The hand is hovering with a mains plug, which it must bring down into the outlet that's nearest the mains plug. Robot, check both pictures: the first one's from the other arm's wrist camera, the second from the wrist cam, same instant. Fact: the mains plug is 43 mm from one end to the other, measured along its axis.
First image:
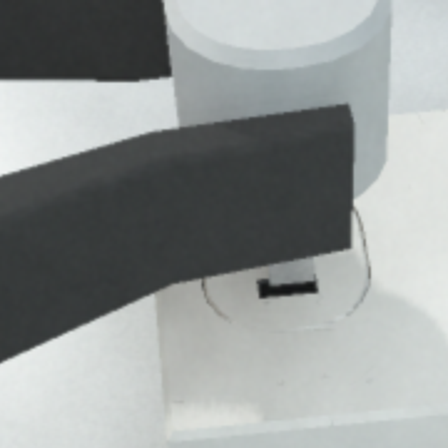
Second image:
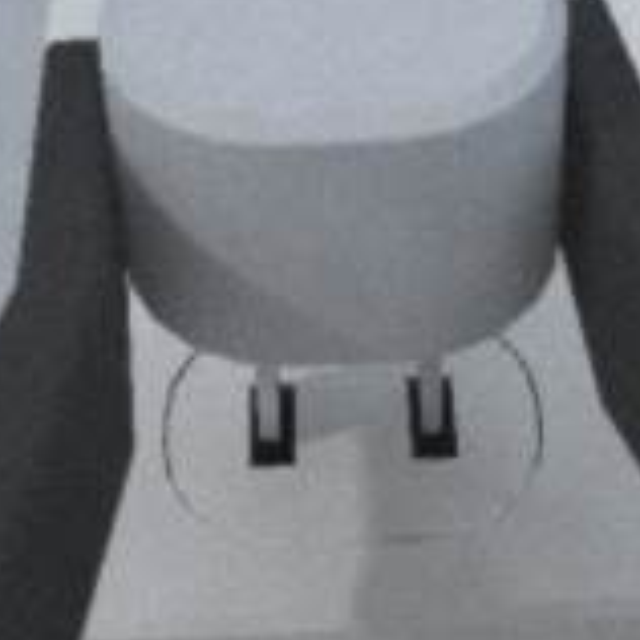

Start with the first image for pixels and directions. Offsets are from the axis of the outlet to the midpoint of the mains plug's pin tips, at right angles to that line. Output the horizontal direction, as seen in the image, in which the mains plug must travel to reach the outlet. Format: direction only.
left

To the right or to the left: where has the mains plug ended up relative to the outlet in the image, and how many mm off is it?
To the right, 0.6 mm

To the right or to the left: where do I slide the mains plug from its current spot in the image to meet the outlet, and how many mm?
To the left, 0.6 mm

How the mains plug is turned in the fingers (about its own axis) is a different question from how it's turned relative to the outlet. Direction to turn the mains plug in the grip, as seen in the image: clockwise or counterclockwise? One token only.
counterclockwise
